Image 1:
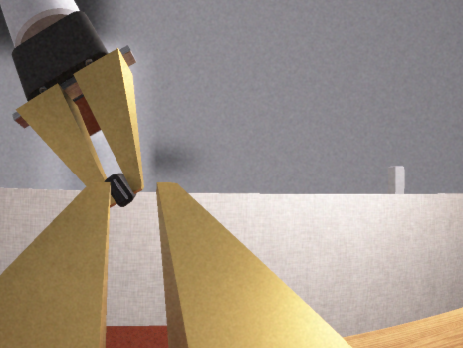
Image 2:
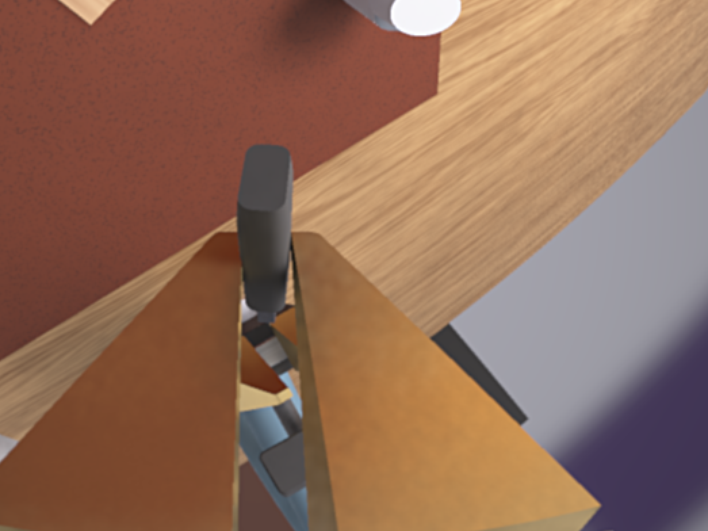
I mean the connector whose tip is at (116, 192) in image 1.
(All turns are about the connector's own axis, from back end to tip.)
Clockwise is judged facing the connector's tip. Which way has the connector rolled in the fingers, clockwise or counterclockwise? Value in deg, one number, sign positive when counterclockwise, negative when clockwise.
7
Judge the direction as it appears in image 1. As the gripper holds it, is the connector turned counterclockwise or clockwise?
Counterclockwise
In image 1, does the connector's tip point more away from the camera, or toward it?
Toward
